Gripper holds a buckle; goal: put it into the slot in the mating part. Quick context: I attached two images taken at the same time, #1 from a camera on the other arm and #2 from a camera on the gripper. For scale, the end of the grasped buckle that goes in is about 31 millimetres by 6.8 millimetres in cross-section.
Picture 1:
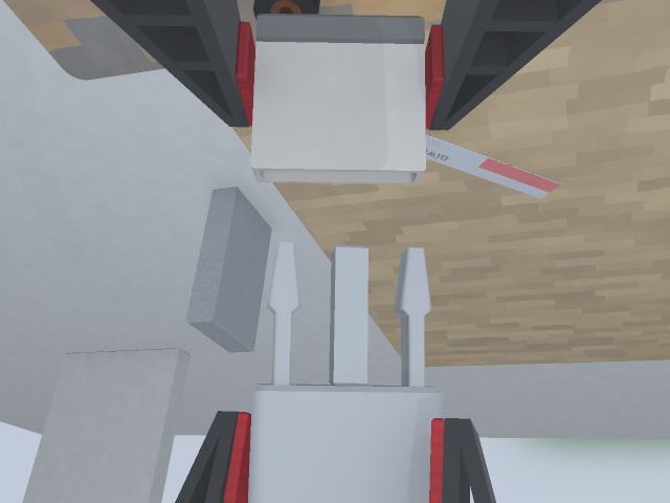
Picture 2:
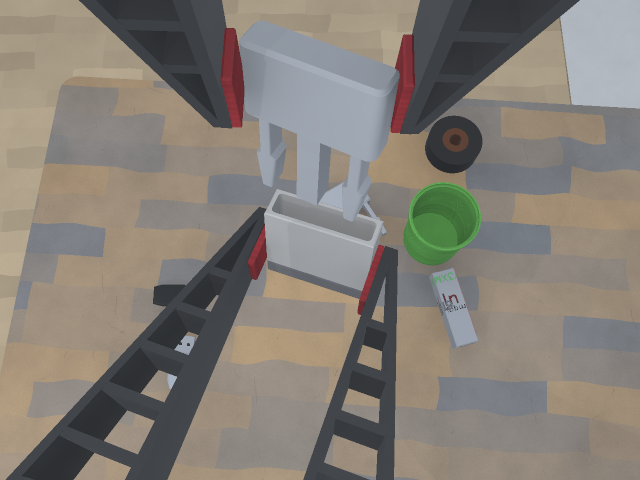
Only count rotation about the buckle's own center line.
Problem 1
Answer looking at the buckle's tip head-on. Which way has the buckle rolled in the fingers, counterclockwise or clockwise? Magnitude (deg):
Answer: counterclockwise, 26 degrees

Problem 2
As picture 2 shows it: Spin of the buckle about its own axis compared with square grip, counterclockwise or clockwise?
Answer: clockwise

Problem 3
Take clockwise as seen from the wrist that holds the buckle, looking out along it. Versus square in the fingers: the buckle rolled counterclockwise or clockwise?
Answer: clockwise
